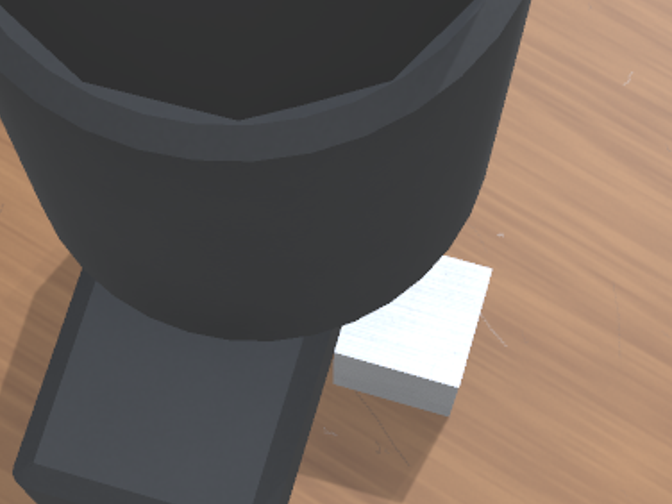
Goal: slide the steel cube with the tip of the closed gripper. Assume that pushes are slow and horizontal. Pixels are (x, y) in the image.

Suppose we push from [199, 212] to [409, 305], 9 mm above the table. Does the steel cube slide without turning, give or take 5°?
No.
